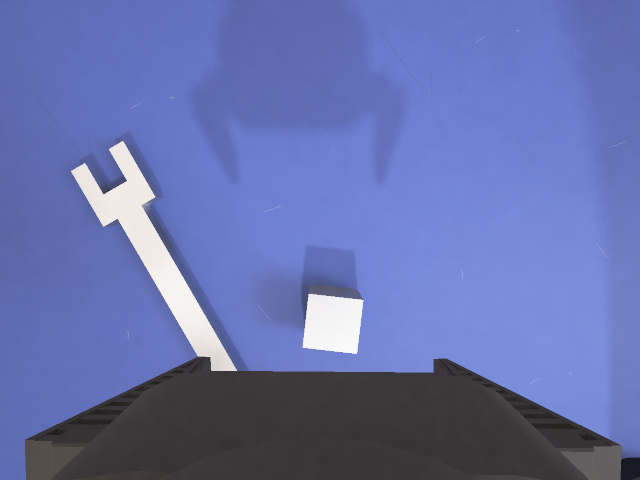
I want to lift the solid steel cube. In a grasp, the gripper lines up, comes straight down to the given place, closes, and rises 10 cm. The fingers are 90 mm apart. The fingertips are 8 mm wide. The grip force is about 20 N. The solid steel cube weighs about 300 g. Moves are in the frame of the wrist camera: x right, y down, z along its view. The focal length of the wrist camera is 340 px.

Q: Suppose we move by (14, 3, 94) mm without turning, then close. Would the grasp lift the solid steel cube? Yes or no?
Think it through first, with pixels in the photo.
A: Open fingertips: (276, 319) and (408, 320)
Their height above the table: 12 mm
Way in: clear.
The fingers overlap it by 22 mm from their tips.
Width at the pads: 33 mm
Once gripped, the pads press on it head-on.
Weight: about 300 g
Center of mass: (332, 316), 4 mm horizontally from the middle of where it's gripped
The pads can hold that.
Answer: Yes

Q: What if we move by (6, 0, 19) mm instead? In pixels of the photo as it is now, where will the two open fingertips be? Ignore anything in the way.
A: (237, 349) and (431, 351)

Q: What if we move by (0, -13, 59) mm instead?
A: (242, 306) and (398, 307)

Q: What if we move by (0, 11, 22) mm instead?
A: (226, 372) and (417, 374)

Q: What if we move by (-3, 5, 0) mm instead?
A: (203, 378) and (424, 380)
